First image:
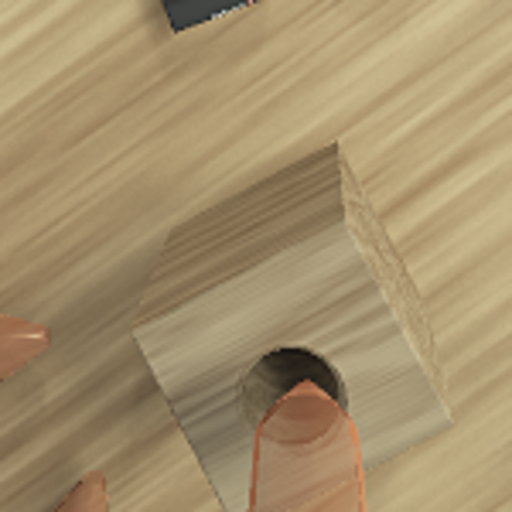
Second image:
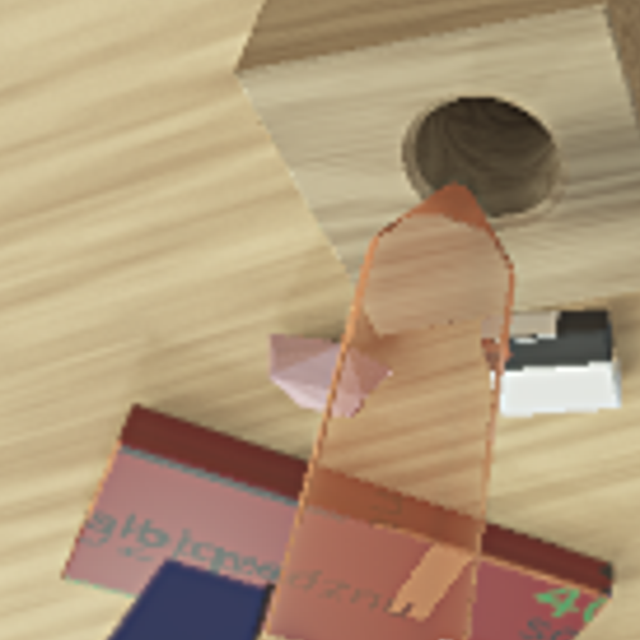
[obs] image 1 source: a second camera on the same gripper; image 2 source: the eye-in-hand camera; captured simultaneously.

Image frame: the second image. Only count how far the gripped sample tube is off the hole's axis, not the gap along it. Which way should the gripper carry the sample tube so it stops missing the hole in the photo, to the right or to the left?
It should carry it to the right.

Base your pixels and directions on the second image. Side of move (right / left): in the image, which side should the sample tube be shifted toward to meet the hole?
Right

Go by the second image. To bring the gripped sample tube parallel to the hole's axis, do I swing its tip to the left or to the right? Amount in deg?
0 deg

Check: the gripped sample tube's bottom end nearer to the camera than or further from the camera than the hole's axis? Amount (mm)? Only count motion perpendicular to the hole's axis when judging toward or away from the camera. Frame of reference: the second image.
3.2 mm further

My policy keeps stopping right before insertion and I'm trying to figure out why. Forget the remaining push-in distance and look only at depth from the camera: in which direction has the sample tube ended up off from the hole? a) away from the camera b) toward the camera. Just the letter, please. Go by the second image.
a

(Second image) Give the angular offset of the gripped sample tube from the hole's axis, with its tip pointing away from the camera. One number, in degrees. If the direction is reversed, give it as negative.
0

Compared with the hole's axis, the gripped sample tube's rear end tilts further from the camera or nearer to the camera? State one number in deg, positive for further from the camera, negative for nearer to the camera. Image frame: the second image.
0

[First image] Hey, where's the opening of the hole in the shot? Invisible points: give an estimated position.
(290, 401)

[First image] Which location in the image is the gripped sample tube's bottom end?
(306, 393)

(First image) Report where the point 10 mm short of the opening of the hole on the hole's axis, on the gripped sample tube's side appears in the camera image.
(289, 437)

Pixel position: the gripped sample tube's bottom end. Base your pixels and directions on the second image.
(456, 198)

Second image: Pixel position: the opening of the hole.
(486, 165)

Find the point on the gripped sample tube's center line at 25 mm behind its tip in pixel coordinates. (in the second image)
(427, 341)

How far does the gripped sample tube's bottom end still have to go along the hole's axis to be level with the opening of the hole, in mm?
3.3 mm

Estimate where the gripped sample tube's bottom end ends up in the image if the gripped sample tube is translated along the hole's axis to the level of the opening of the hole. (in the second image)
(459, 181)

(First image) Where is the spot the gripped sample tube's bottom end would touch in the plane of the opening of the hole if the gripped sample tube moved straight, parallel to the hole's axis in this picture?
(306, 381)
